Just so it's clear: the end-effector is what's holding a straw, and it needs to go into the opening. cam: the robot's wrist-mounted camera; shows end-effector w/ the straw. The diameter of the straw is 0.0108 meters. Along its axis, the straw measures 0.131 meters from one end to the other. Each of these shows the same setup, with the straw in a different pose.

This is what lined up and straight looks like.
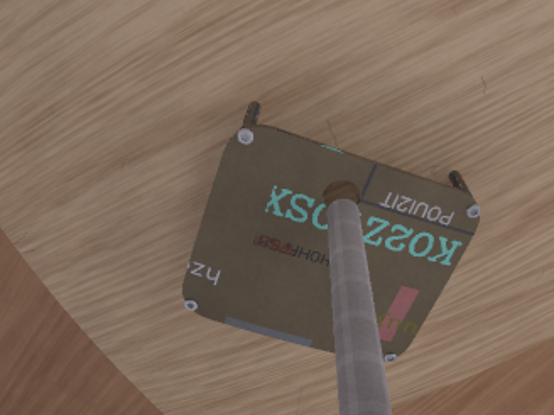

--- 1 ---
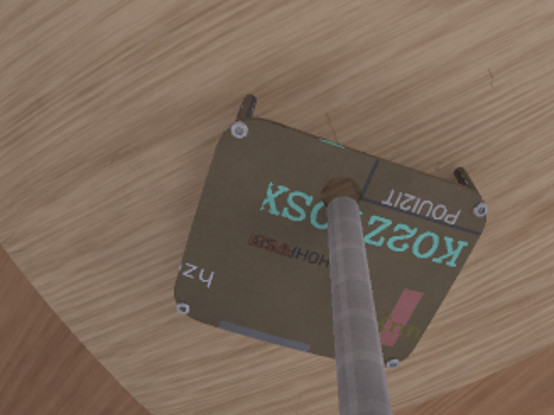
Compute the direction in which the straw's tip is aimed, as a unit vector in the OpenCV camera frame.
[-0.08, -0.31, 0.95]
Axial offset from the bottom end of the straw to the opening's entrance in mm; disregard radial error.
2.0 mm

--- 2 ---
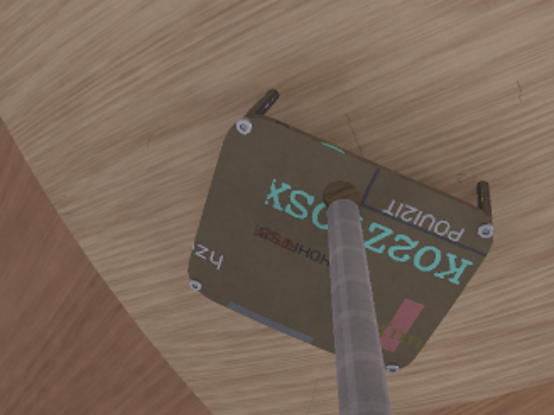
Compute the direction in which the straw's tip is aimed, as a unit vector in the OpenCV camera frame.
[-0.08, -0.30, 0.95]
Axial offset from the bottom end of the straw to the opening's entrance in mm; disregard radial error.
1.5 mm

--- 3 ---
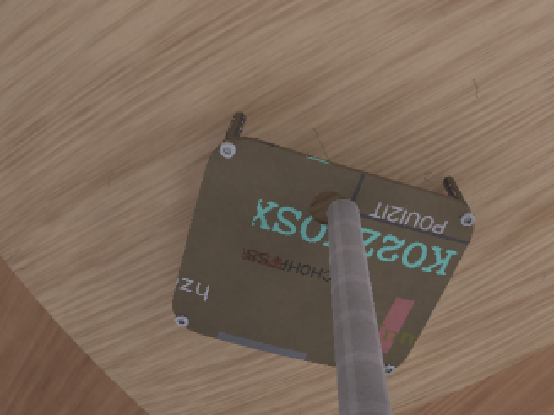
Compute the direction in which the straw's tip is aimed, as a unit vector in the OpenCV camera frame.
[-0.08, -0.30, 0.95]
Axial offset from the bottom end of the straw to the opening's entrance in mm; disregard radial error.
4.4 mm
